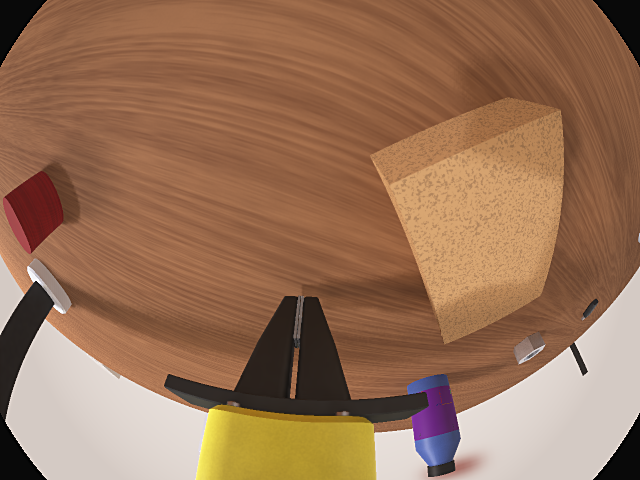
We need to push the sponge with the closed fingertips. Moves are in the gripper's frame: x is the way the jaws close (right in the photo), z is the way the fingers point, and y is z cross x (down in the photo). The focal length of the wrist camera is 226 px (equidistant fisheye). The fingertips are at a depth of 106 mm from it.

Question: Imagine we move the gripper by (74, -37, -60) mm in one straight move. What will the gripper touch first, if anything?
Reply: Nothing
